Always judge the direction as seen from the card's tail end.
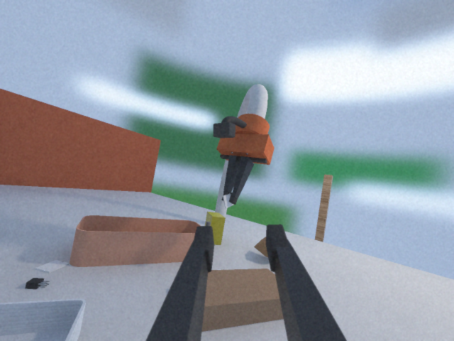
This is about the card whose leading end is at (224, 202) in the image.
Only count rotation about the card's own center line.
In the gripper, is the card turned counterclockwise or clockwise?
clockwise
